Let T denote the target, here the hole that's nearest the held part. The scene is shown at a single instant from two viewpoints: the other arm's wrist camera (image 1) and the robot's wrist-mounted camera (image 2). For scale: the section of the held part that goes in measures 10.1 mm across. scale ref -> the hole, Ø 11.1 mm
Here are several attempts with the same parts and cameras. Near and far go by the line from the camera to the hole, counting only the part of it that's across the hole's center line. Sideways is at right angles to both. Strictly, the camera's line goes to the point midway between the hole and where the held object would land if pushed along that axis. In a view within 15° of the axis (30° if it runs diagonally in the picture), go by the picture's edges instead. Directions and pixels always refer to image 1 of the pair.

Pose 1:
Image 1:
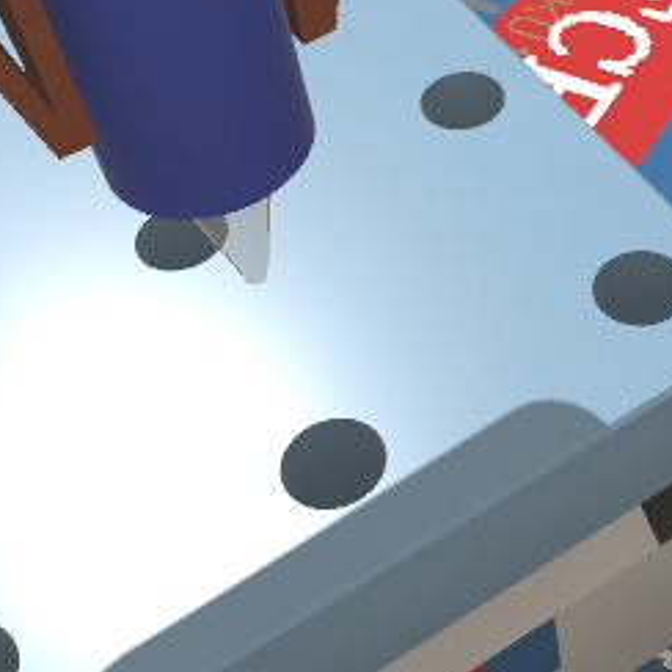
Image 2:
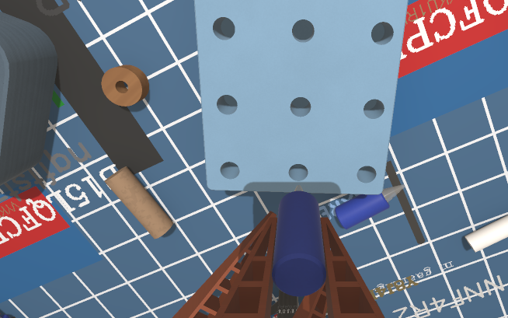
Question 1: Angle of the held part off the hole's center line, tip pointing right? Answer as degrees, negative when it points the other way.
0
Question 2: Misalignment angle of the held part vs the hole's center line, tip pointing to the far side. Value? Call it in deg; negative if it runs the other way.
0

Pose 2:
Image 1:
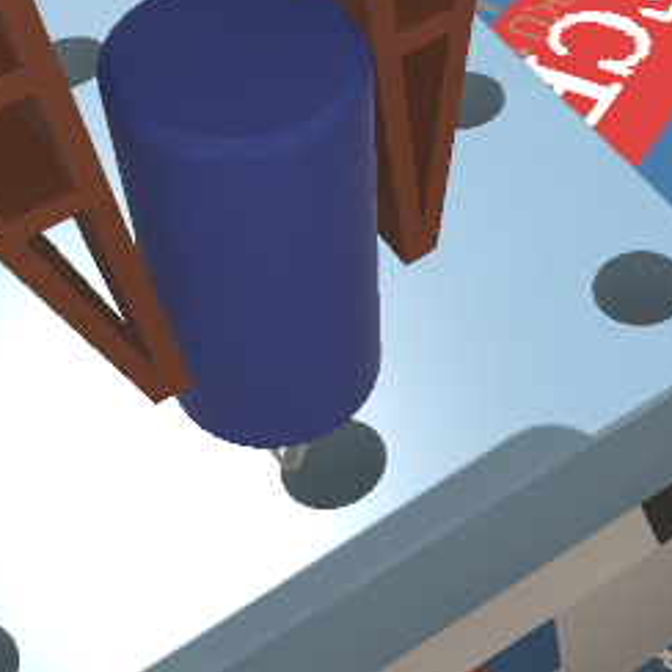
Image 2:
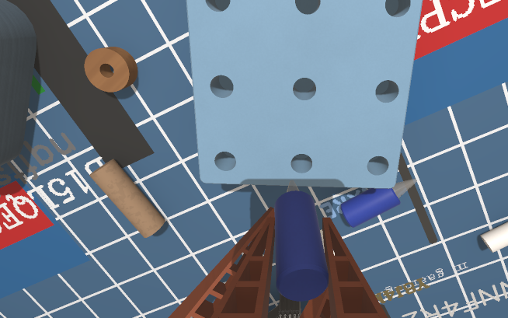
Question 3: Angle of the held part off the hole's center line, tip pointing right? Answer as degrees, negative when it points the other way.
-7
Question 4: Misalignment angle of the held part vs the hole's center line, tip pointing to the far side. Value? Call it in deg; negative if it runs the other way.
6

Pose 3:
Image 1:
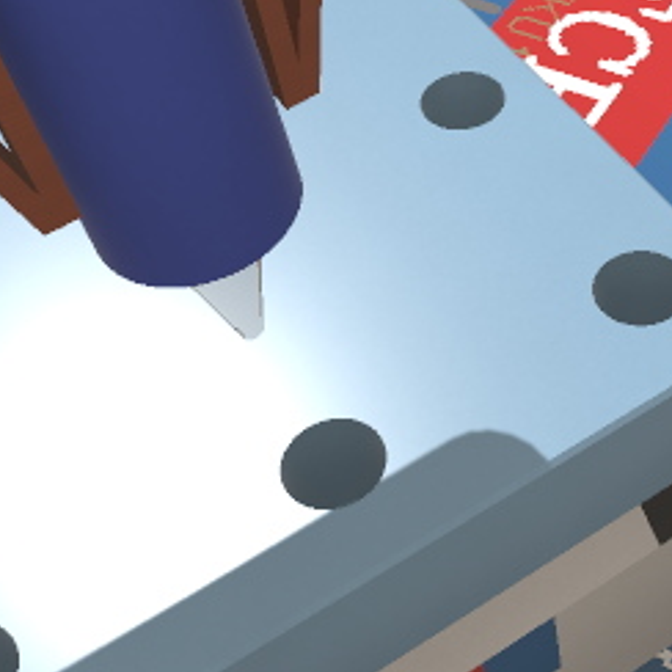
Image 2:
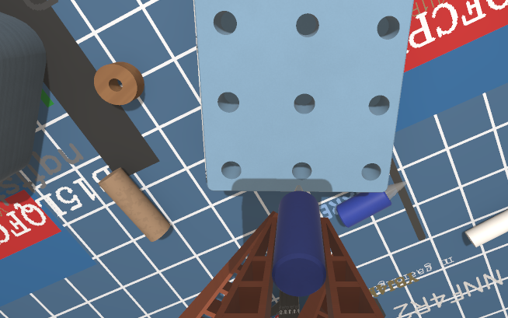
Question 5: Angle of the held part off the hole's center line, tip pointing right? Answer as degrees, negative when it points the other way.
2
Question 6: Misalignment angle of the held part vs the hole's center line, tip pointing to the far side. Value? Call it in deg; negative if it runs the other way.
0

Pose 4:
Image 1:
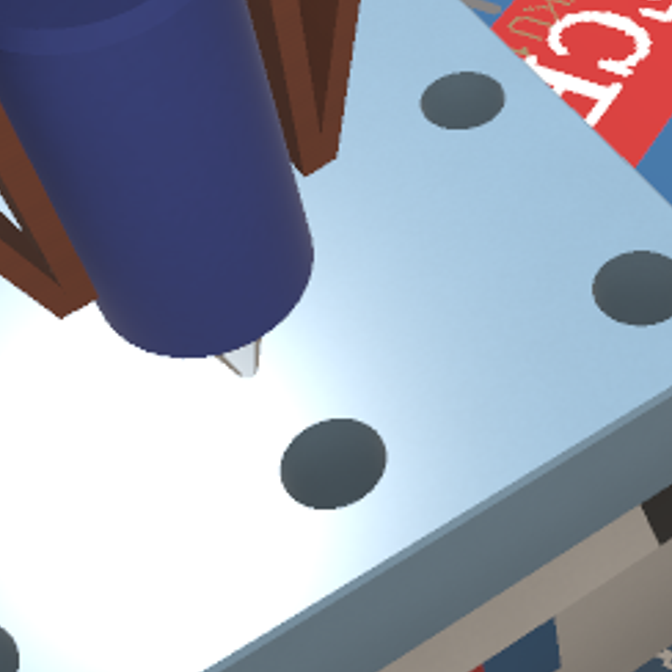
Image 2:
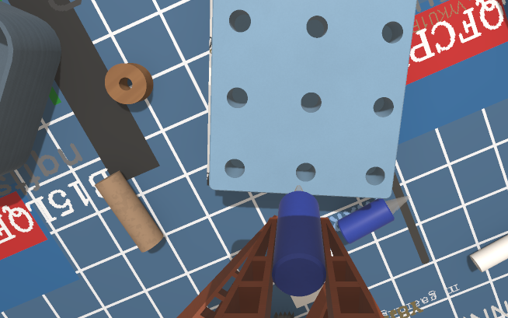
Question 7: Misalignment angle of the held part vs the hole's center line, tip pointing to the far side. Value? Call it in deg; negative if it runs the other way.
8
